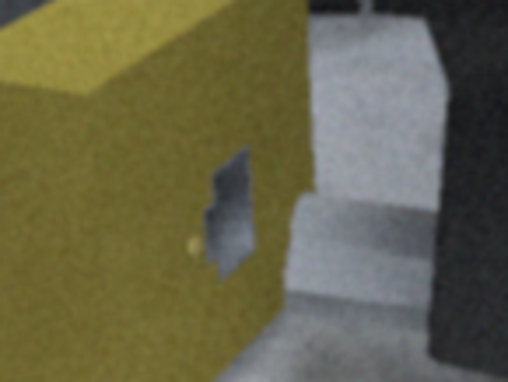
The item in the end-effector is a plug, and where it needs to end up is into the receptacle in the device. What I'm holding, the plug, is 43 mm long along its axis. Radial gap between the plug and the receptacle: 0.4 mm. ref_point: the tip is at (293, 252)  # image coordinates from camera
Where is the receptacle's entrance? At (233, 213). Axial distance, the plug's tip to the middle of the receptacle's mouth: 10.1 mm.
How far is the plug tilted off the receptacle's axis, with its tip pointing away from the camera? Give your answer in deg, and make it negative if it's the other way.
-19
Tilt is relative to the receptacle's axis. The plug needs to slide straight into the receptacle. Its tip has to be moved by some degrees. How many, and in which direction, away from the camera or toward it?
19 degrees, away from the camera.
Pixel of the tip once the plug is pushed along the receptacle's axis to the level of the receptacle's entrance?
(211, 235)
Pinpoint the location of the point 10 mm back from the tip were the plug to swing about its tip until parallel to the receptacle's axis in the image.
(380, 270)
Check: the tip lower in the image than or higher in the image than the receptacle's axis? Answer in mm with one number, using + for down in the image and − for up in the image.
3
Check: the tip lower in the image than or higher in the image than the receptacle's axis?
lower
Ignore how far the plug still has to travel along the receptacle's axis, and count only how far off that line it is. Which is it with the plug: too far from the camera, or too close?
Too close to the camera, 4 mm.
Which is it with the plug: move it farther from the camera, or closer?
Move it farther from the camera, 4 mm.
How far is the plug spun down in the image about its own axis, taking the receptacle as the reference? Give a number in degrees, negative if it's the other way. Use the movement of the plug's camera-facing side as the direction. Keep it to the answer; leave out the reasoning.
-16
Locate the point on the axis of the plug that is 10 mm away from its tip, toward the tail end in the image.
(387, 265)
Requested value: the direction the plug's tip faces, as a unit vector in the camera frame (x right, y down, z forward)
[-0.98, -0.11, 0.17]
